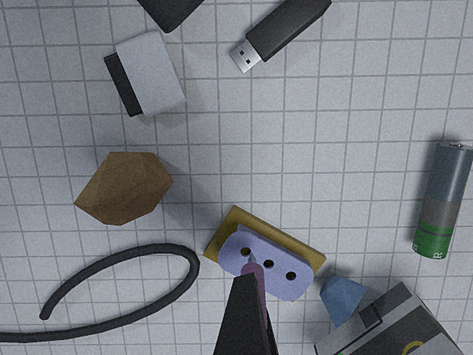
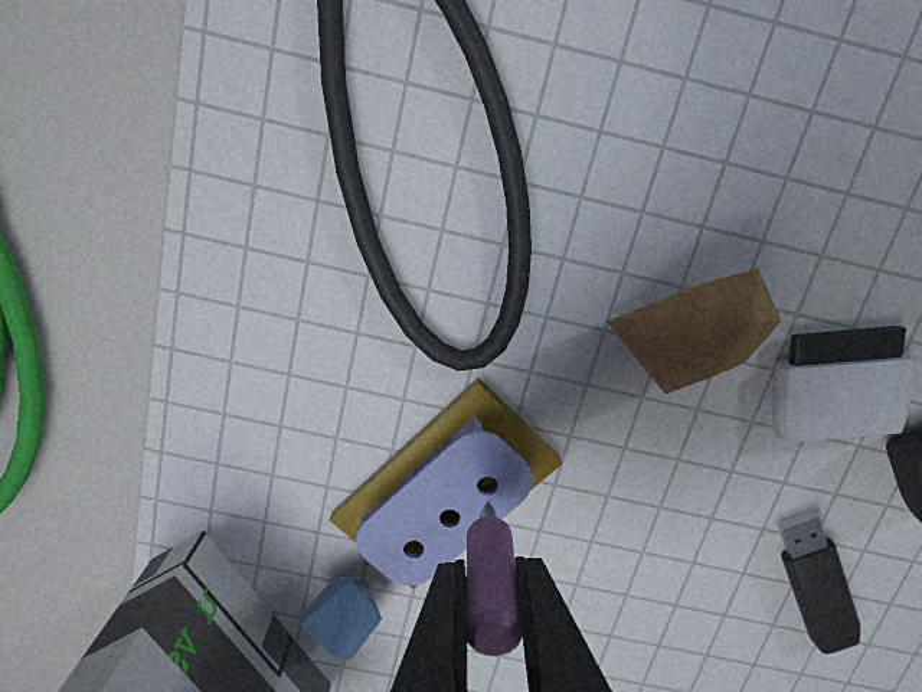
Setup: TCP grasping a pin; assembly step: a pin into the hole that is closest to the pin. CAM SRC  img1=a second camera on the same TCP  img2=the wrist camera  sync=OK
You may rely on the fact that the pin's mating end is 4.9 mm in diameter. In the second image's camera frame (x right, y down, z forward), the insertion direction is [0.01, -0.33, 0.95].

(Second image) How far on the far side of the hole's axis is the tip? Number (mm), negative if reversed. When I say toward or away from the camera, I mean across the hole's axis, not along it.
3.6
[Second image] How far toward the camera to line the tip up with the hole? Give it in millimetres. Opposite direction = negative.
3.6
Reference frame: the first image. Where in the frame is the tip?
[252, 253]
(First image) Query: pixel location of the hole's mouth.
[245, 252]
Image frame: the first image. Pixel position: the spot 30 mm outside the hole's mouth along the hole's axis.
[247, 283]
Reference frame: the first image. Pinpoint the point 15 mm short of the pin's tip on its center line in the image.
[252, 268]
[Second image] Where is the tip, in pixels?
[488, 502]
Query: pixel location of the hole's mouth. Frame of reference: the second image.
[487, 486]
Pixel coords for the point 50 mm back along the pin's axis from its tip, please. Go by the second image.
[493, 615]
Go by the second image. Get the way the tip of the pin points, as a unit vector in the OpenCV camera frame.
[0.02, -0.29, 0.96]
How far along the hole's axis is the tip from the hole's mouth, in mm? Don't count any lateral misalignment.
2.9 mm
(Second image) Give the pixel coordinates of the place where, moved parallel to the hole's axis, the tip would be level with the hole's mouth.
[487, 496]
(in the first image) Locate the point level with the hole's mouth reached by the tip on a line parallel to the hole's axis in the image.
[251, 250]
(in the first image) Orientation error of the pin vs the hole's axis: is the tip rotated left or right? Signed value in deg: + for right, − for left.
2
